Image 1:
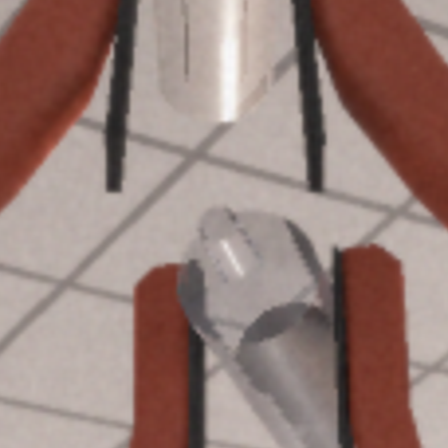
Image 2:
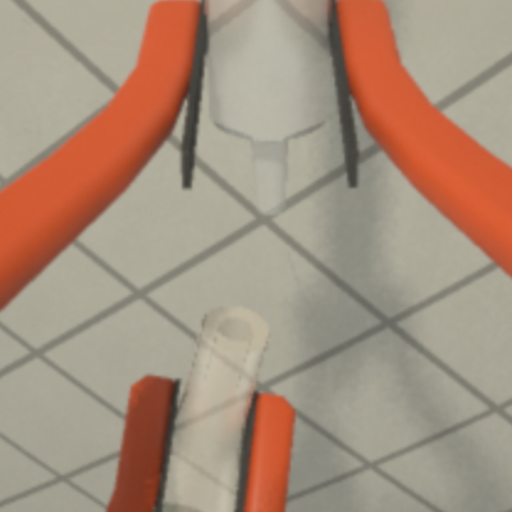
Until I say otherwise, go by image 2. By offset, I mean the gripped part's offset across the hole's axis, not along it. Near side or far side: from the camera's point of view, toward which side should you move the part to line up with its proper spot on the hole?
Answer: Far side

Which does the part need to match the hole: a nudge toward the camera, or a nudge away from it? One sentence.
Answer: It needs a nudge away from the camera.

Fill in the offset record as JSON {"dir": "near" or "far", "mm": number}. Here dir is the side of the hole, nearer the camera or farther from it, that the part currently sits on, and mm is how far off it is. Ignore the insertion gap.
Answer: {"dir": "near", "mm": 1.9}

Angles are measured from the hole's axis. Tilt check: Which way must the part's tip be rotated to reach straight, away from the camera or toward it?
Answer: The tip must be rotated 2° away from the camera.

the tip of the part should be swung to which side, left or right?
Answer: left
